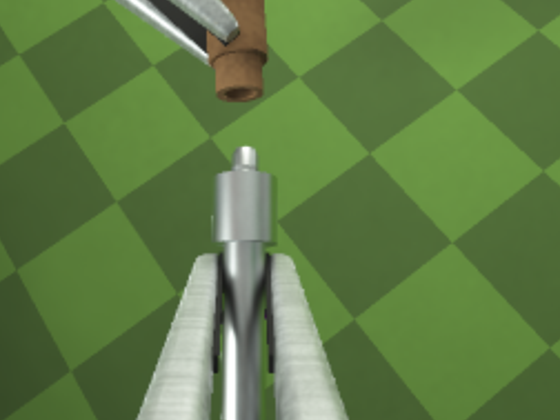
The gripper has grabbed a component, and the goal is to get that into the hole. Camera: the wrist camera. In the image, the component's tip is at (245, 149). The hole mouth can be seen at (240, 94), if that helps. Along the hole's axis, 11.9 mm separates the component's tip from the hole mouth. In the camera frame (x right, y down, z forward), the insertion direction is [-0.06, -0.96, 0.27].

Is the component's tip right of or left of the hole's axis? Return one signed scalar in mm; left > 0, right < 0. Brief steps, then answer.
Tip at (245, 149), hole at (240, 94)
Gap along the axis ≈ 11.9 mm
Pushed straight in, it lands at (242, 96)
Its miss has a component of 1.8 px right
Scale that way ≈ 4.68 px/mm
Offset = 1.8 / 4.68 = 0.4 mm
So: -0.4
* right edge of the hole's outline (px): (255, 93)
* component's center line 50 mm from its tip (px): (243, 405)
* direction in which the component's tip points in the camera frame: [0.01, -0.96, 0.28]
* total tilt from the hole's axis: 4°
